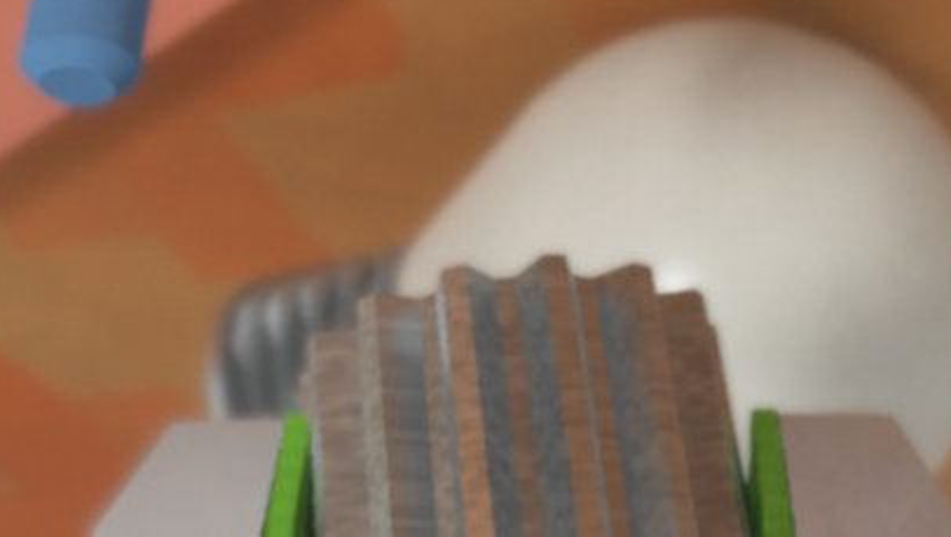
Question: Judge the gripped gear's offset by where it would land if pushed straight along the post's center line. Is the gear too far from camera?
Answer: Yes

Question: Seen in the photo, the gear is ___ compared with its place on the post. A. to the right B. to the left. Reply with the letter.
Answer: A

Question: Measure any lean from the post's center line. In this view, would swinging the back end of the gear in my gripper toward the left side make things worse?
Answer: No

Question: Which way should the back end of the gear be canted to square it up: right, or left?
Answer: It should be canted left.

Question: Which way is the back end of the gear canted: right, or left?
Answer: It's canted right.
